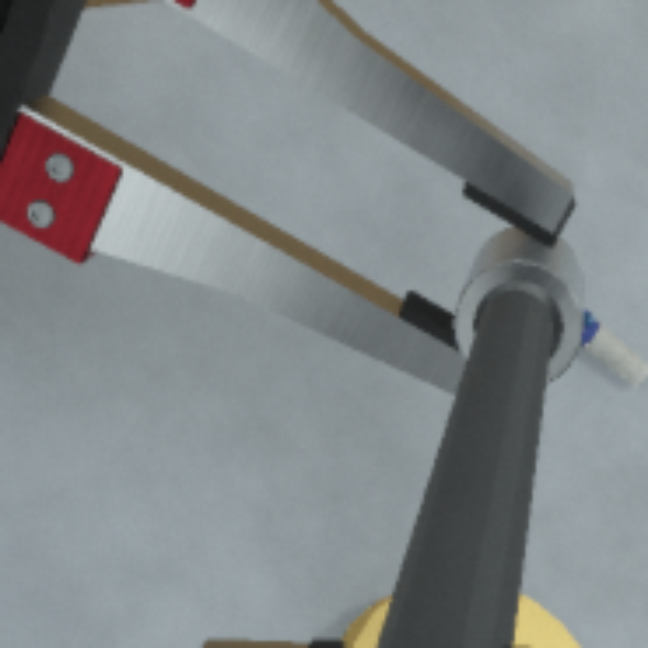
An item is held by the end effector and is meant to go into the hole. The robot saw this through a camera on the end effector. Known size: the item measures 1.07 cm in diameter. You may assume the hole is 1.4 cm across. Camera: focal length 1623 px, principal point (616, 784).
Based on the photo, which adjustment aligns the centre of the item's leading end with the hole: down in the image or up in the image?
down

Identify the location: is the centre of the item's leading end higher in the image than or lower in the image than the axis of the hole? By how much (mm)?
higher, 3.5 mm

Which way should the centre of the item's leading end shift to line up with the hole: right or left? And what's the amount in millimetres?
left, 0.6 mm

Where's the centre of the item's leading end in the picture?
(516, 327)

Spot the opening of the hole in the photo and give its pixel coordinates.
(518, 327)

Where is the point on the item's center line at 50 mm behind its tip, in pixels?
(496, 419)

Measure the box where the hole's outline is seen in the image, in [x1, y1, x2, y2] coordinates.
[473, 280, 563, 372]

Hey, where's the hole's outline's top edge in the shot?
(517, 280)

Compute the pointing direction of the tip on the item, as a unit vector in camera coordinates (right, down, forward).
[-0.01, -0.47, 0.88]

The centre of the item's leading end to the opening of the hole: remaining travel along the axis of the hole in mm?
Unclear from nearly end-on: probably 11 to 38 mm. A look from the side would help.

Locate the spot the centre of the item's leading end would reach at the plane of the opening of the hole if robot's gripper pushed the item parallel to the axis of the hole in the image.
(521, 304)
